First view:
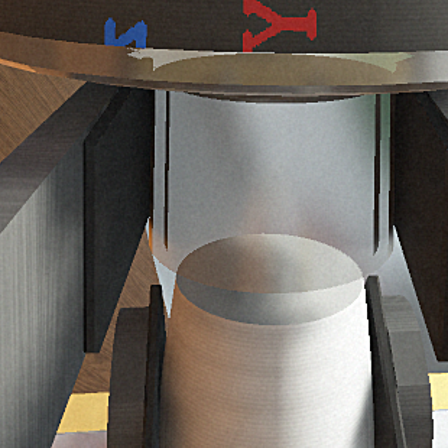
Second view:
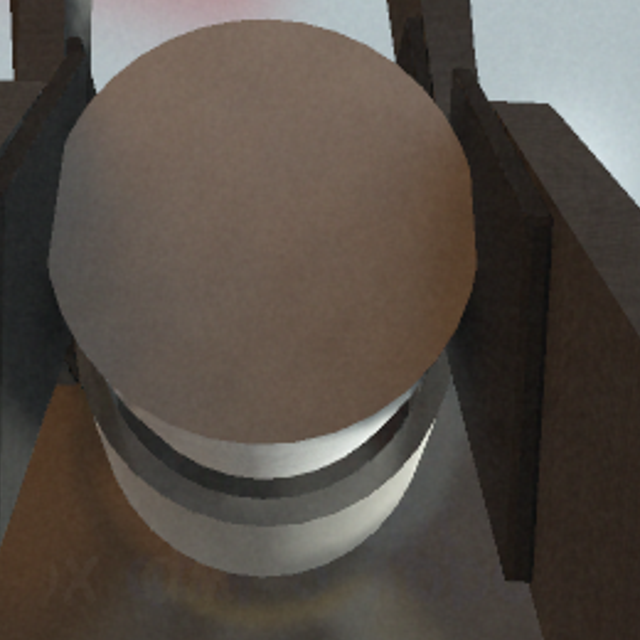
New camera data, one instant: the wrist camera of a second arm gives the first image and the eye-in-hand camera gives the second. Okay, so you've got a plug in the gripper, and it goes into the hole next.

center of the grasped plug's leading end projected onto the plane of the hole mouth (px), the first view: [270, 230]
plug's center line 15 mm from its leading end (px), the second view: [262, 247]

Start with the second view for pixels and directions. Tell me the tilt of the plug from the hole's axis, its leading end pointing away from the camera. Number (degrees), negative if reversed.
1
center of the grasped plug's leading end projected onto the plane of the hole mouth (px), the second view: [263, 330]
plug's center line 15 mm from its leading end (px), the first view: [267, 371]
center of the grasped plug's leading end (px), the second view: [264, 306]
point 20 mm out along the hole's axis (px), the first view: [269, 368]

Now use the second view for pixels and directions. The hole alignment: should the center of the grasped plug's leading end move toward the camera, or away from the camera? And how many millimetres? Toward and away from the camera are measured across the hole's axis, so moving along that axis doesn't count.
away, 1.6 mm
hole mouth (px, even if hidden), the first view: [271, 234]
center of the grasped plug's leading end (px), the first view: [269, 273]
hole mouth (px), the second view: [264, 313]

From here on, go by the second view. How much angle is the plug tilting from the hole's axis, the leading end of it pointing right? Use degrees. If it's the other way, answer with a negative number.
1
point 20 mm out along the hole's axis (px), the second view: [265, 232]

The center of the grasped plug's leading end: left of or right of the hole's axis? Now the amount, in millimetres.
0.0 mm

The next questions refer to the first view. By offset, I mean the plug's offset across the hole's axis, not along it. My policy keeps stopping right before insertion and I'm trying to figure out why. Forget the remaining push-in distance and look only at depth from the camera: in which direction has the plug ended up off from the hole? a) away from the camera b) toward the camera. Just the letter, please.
a

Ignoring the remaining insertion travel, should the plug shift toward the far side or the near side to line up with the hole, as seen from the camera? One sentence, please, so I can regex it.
It should shift toward the near side.
